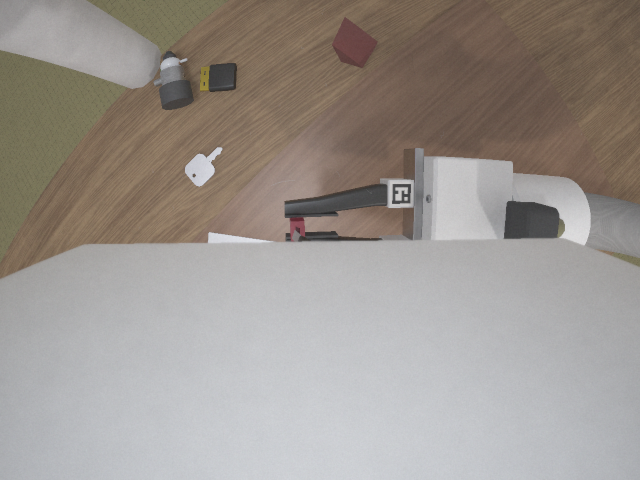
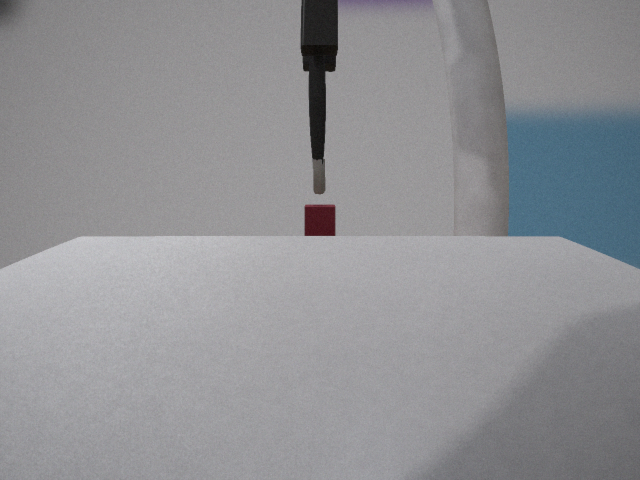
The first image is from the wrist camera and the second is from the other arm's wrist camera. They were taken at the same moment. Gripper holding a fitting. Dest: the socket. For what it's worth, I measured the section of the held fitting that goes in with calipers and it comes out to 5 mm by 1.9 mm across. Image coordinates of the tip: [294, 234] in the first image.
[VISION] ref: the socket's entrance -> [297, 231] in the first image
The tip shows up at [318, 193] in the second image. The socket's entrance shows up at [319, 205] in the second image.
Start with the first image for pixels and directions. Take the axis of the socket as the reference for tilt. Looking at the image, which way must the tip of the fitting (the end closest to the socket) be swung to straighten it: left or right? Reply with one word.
right
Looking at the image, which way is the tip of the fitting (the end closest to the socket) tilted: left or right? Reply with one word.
left
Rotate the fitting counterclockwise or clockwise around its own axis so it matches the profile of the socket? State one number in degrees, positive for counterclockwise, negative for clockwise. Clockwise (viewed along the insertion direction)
21
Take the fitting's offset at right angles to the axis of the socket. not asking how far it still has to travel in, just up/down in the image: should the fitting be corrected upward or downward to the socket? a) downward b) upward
b
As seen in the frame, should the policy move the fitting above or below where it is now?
Above
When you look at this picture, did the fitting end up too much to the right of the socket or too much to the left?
left
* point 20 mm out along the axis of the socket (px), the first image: [299, 239]
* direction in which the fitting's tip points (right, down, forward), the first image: [-0.29, -0.22, 0.93]
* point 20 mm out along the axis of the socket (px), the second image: [319, 152]
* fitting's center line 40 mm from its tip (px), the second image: [317, 86]
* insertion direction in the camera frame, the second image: [0.00, 0.98, 0.22]
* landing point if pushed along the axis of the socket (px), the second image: [318, 205]
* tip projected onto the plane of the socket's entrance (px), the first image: [294, 232]
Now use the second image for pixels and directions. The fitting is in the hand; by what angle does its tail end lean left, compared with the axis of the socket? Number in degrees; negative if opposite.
1
